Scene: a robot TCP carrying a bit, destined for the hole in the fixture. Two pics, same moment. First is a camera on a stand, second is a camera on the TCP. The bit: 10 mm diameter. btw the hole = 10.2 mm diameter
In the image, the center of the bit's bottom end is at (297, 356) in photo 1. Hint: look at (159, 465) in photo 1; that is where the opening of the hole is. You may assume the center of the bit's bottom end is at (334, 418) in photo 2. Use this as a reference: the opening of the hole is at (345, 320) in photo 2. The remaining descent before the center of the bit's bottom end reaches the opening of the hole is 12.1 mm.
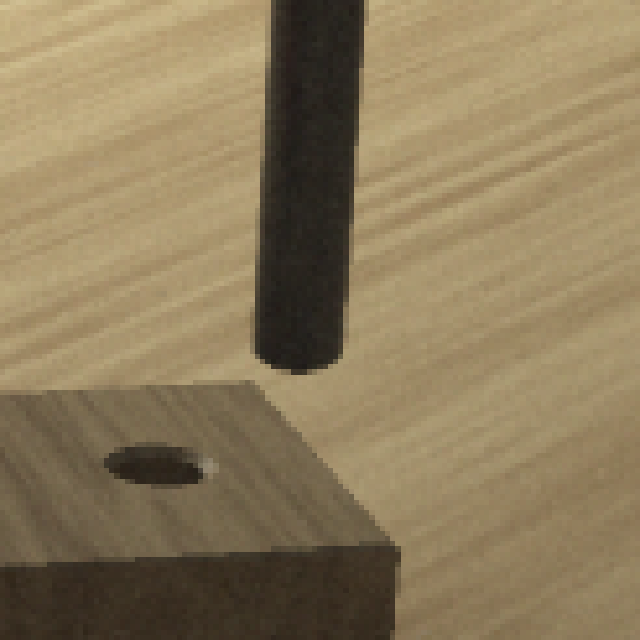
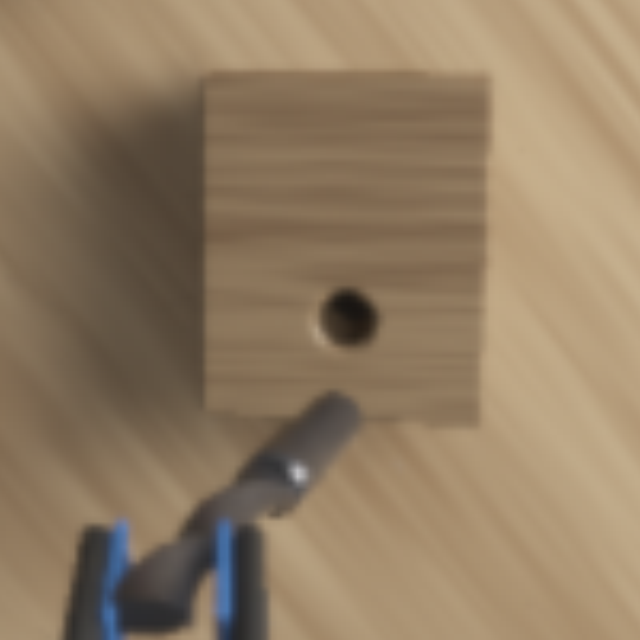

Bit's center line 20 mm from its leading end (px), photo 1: (307, 191)
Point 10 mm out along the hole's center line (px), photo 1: (164, 380)
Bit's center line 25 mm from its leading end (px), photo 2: (302, 452)
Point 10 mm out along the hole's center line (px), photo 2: (340, 332)
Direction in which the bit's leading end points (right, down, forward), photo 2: [0.26, -0.19, 0.95]
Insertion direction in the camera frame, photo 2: [0.14, -0.25, 0.96]
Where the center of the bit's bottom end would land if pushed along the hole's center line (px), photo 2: (340, 400)
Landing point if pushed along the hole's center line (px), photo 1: (290, 460)
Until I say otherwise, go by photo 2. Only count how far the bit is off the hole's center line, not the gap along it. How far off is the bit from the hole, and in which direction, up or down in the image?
14.7 mm down
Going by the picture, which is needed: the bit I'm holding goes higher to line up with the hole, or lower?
higher
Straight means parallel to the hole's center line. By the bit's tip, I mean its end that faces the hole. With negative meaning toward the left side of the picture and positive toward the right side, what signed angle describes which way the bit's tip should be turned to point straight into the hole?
-7°
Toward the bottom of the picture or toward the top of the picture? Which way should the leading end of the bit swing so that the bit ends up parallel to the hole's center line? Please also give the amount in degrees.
Up, 3 degrees
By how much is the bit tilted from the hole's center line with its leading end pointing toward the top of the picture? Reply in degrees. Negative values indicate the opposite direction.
-3
